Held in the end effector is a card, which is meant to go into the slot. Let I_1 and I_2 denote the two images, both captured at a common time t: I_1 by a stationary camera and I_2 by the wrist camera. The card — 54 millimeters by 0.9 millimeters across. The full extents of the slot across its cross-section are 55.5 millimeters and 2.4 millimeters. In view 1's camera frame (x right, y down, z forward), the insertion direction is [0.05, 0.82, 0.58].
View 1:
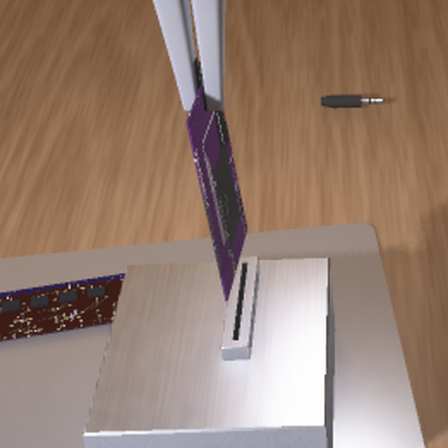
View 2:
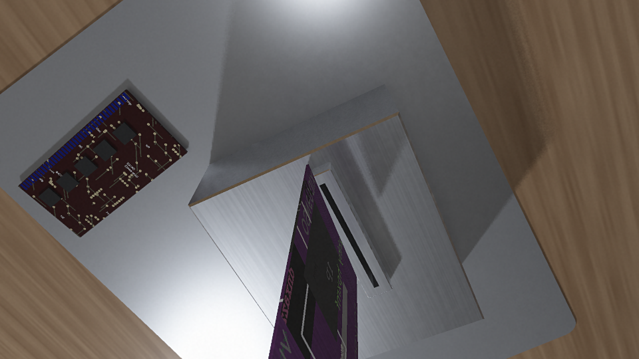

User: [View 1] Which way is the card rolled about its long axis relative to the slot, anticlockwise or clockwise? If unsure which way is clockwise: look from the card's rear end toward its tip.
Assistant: Clockwise
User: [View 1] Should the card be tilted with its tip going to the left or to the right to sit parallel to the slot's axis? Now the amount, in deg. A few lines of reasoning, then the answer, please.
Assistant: Tip at [237, 264]
50 mm back along its center line: [216, 166]
If it were straight, that would be at [224, 165]
The difference has a component of 8.4 px to the left
At about 2.45 px/mm, that's 8.4 / 2.45 = 3.4 mm
Its rear end leans asin(3.4 / 50) = 4° that way, so its tip points to the right
So: Left, 4°
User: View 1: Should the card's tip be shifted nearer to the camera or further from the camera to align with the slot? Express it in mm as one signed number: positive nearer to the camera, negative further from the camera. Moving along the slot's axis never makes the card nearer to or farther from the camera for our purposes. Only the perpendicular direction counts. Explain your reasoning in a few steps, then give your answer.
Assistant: View 1: tip at [237, 264], slot at [240, 299]
View 2: tip at [333, 224], slot at [351, 238]
Let g be the gap along the axis, d the offset away from view 1's camera, and s the offset to the right in view 1
s ≈ 0.4 mm
In view 1 it looks 15.4 mm out along the axis: 0.8 g + 0.59 d = 15.4
In view 2 it looks -6.1 mm out along the axis: 0.56 g - 0.74 d - 0.37 s = -6.1
Solving: g = 8.5 mm, d = 14.5 mm
So: +14.5
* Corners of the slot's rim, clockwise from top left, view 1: [242, 262], [247, 262], [238, 340], [232, 340]
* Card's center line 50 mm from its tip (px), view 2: [327, 321]
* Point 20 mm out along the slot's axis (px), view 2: [354, 268]
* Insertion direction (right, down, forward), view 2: [0.00, -0.45, 0.89]
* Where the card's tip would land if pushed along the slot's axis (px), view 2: [332, 213]
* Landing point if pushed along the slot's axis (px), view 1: [239, 280]
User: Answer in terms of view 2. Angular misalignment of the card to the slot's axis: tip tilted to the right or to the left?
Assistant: Right
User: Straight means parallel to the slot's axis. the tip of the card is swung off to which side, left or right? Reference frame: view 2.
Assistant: right
